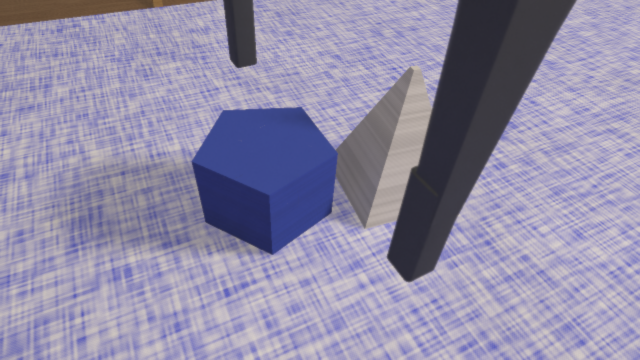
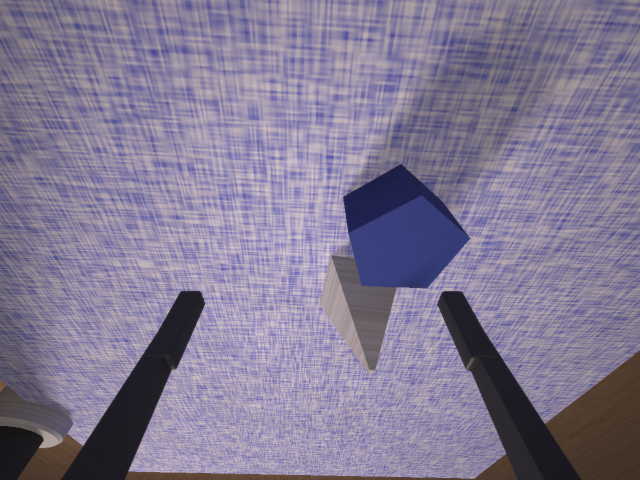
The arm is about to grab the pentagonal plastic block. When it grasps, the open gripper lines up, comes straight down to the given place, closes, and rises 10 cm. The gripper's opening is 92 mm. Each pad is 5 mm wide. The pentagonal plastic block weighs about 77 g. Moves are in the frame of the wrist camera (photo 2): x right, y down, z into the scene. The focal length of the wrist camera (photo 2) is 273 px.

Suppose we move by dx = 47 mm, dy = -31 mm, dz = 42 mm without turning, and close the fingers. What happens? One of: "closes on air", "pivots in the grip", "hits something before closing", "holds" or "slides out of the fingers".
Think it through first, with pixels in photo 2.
Open fingertips: (322, 223) and (491, 223)
Their height above the table: 19 mm
Way in: clear.
The fingers overlap it by 19 mm from their tips.
Width at the pads: 57 mm
Once gripped, the pads press on it about 5° from head-on.
Weight: about 77 g
Center of mass: (396, 230), 5 mm horizontally from the middle of where it's gripped
The pads can hold that.
Answer: holds
